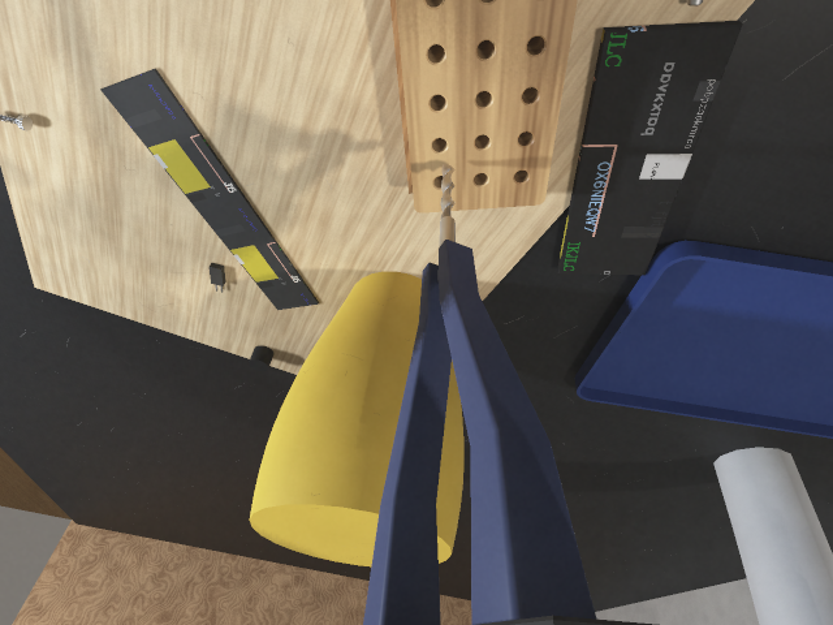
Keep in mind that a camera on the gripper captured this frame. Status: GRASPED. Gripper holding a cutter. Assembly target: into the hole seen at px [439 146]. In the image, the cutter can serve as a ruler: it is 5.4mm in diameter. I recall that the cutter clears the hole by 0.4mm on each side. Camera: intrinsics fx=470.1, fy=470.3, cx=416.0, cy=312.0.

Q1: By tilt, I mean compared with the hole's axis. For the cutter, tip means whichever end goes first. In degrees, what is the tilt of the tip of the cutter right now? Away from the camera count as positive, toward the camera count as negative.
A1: +6°

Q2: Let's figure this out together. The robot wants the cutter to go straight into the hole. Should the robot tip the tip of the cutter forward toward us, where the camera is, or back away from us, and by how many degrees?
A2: Forward toward us, 6 degrees.

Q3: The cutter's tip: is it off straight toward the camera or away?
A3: Away, by 6°.

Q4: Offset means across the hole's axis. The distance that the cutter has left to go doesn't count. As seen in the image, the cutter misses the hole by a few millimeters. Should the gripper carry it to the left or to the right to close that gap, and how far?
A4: To the left, 2.7 mm

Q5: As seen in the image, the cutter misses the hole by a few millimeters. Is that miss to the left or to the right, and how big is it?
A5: To the right, 2.7 mm

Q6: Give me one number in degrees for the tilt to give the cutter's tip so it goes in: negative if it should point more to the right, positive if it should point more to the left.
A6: +3°

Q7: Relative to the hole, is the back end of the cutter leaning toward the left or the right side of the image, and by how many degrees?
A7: Toward the left side, 3 degrees

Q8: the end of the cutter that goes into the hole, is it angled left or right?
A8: right

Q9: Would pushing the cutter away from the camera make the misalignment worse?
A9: Yes
